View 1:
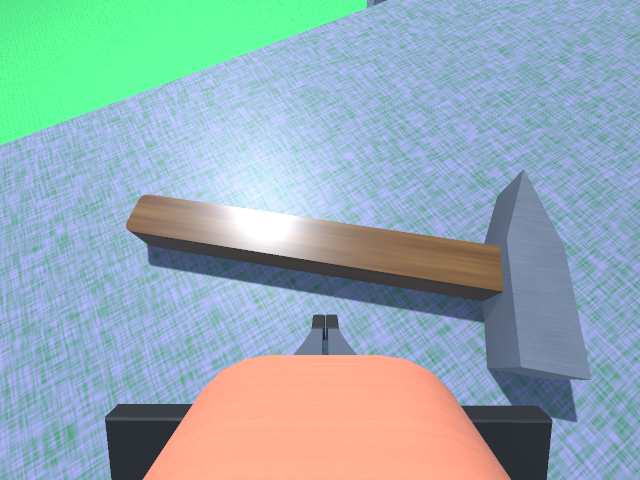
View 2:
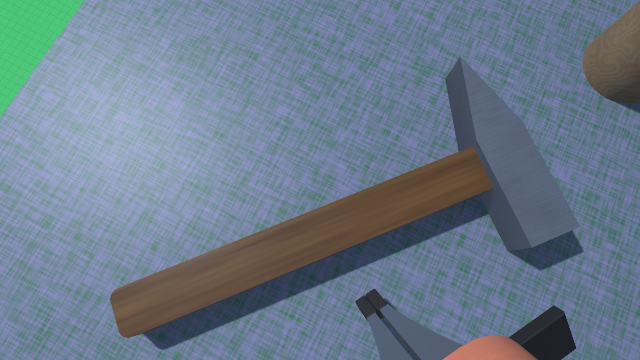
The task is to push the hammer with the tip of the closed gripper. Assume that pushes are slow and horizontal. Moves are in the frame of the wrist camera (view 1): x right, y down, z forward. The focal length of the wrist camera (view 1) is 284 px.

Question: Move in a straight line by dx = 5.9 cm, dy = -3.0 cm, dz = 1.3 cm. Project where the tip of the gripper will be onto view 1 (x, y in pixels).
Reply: (421, 265)

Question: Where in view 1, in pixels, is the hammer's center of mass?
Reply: (496, 278)

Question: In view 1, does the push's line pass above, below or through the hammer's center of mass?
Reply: Above it

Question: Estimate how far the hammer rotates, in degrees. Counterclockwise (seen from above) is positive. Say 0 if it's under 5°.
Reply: -14

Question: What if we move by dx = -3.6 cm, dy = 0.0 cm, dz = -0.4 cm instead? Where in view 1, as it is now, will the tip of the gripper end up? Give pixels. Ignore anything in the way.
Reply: (259, 322)
